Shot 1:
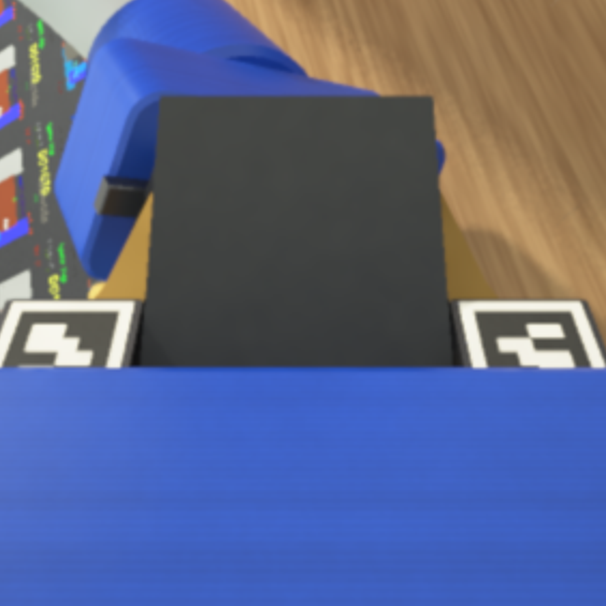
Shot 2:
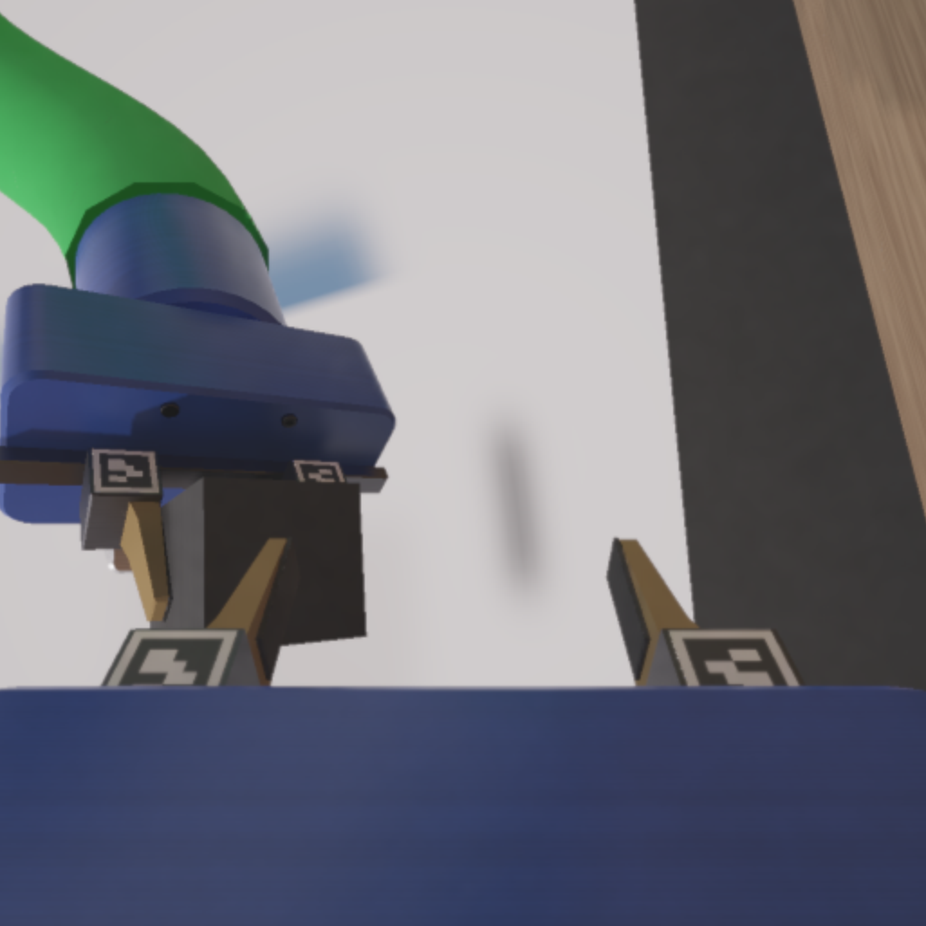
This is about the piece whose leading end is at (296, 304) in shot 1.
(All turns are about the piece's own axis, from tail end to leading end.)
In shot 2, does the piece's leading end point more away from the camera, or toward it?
toward

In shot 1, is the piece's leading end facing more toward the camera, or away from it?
away
